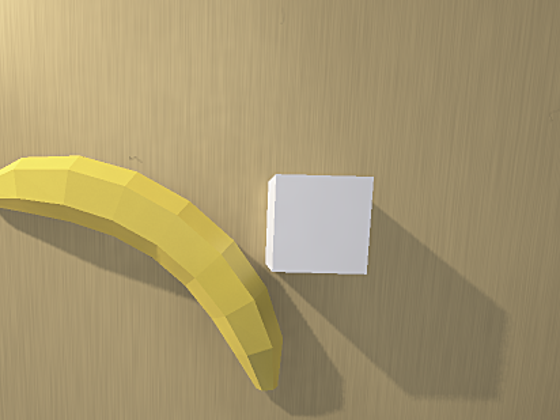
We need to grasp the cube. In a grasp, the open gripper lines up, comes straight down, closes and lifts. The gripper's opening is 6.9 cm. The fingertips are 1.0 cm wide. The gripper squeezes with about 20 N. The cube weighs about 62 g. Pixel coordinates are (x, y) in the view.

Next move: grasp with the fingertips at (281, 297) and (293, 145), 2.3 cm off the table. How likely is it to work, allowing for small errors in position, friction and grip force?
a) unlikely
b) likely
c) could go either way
b
